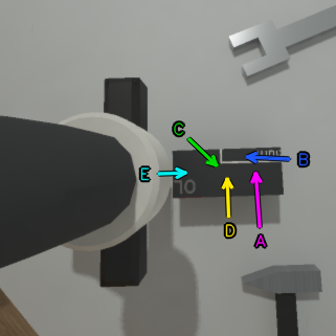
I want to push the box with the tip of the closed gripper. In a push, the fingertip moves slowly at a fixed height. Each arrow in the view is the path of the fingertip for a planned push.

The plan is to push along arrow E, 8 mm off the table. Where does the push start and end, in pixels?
From (159, 173) to (185, 172)

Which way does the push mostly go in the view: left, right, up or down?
right

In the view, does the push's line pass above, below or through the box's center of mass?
Through it

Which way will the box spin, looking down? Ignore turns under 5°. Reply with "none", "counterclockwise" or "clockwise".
none
